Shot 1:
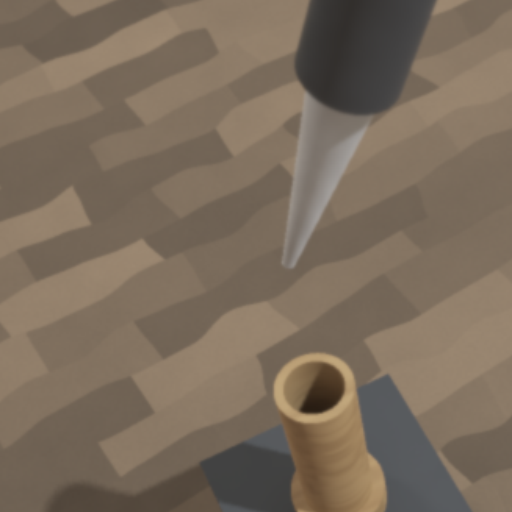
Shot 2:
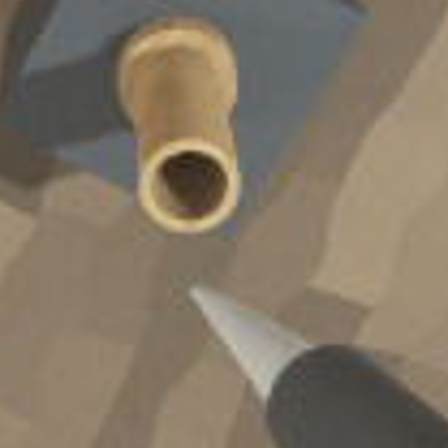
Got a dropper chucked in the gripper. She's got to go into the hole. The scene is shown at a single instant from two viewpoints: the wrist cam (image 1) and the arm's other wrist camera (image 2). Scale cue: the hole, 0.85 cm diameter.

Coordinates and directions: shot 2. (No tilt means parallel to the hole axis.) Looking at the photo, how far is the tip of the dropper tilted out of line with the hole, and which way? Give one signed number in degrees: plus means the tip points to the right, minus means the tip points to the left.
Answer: -16.5°
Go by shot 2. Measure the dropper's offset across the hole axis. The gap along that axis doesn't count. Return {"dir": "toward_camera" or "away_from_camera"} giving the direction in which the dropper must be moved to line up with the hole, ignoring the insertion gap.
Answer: {"dir": "away_from_camera"}
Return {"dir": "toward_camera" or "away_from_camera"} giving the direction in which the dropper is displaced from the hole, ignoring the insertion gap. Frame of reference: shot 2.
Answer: {"dir": "toward_camera"}
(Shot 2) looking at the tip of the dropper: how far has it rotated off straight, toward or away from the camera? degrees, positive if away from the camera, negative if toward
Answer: +7.6°
